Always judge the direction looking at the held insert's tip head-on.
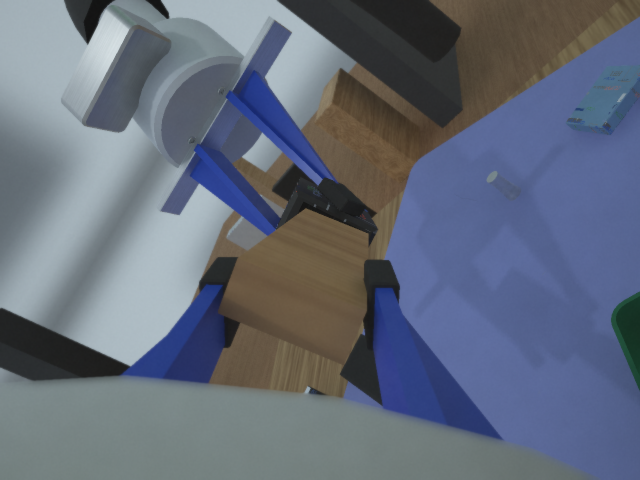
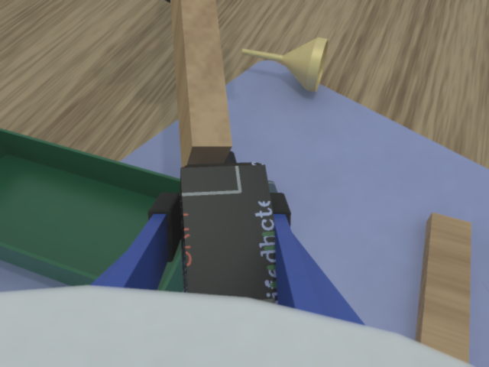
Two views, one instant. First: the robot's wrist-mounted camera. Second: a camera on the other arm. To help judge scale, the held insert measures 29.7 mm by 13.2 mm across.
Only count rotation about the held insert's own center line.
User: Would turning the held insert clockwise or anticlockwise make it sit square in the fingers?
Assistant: clockwise

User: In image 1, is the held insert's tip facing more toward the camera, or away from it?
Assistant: away

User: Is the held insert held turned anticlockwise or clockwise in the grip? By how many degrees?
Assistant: anticlockwise, 21 deg
